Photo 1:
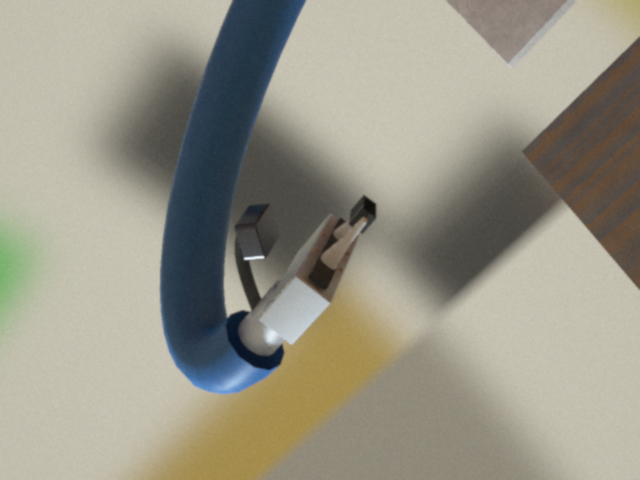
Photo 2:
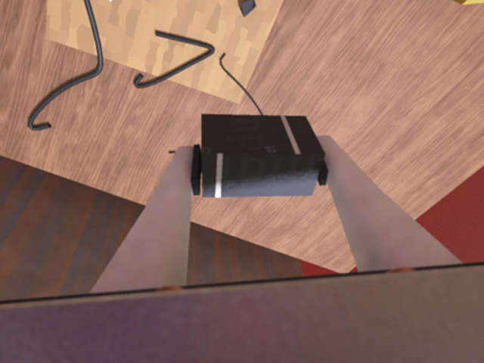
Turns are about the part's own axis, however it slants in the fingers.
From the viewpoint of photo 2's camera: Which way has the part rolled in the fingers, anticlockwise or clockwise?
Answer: Clockwise
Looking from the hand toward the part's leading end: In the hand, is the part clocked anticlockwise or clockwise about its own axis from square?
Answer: Clockwise
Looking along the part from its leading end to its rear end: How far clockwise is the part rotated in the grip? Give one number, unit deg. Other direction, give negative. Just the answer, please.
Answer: -8
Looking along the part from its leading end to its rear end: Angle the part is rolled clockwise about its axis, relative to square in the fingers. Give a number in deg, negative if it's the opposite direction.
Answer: -8
